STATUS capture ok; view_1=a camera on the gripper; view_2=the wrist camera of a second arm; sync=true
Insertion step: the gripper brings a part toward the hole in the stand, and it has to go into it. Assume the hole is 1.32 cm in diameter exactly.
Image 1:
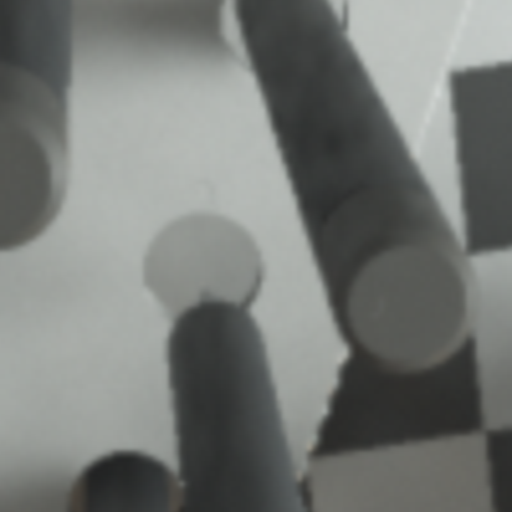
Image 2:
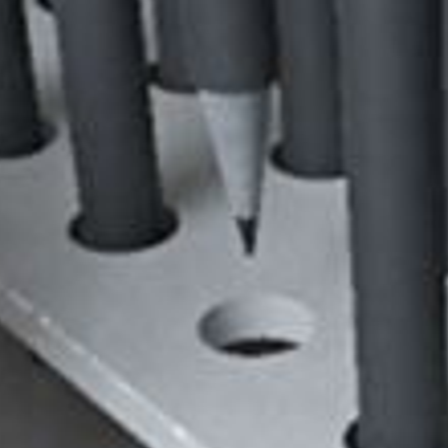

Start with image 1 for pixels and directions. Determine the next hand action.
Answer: It's lined up and straight, so slide it straight in.
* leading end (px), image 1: (205, 294)
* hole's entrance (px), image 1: (202, 272)
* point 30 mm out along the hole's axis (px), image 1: (215, 350)
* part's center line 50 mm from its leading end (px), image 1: (231, 443)
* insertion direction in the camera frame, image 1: [0.00, -0.43, 0.90]
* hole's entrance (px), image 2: (256, 325)
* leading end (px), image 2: (250, 254)
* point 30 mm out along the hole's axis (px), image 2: (235, 61)
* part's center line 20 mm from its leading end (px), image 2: (235, 75)
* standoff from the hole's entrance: 8.6 mm
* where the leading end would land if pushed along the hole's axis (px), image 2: (255, 325)
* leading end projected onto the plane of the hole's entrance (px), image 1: (202, 273)
